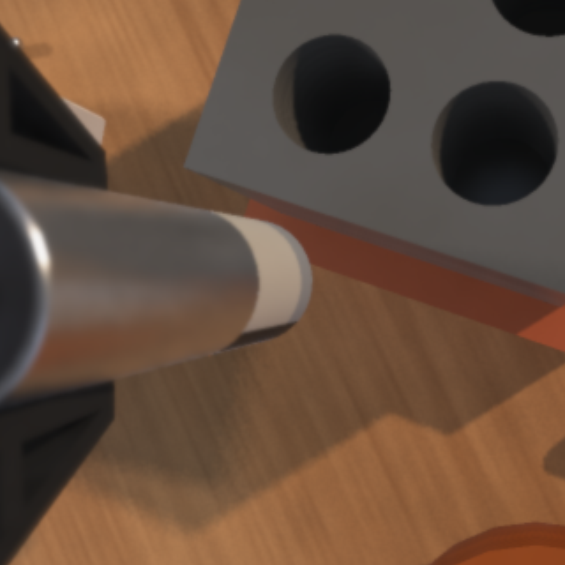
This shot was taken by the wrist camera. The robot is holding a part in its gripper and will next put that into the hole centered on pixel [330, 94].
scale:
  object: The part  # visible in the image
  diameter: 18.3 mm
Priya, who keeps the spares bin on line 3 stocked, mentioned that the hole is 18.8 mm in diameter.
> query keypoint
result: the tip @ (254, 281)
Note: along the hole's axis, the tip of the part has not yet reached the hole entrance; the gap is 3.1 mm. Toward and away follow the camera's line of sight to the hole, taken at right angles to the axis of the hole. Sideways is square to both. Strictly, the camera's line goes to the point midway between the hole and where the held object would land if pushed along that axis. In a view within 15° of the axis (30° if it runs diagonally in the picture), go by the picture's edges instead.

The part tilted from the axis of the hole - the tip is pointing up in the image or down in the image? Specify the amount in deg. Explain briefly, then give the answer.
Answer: Tip at (254, 281)
50 mm back along its center line: (55, 287)
If it were straight, that would be at (59, 246)
The difference has a component of 36.2 px down in the image
At about 11.27 px/mm, that's 36.2 / 11.27 = 3.2 mm
Its tail end leans asin(3.2 / 50) = 4° that way, so its tip points up in the image
=> 4° up
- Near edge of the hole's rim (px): (381, 123)
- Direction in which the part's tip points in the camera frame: [0.18, -0.01, 0.98]
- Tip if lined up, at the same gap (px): (325, 88)
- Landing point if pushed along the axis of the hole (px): (261, 282)
